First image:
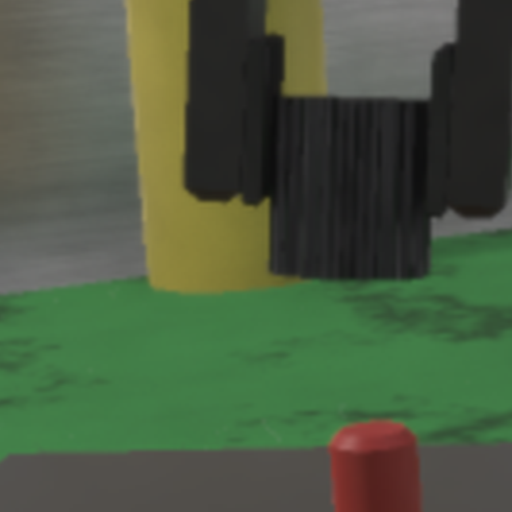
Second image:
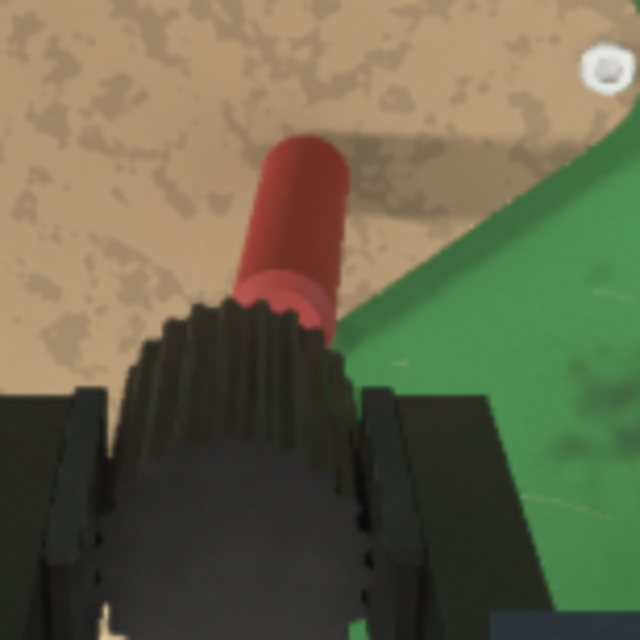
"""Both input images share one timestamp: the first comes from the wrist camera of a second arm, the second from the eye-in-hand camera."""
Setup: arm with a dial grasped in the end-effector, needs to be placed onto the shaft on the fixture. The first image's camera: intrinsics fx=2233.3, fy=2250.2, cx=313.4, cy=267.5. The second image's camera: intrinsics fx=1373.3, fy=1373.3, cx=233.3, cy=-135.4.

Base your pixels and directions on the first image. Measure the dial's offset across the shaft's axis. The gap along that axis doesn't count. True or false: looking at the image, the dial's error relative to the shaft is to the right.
False

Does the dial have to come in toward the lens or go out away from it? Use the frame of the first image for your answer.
in

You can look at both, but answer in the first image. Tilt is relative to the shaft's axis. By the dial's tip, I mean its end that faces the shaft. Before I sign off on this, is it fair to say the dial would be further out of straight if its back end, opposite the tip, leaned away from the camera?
Yes

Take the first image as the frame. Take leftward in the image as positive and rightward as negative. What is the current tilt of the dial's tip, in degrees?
6°
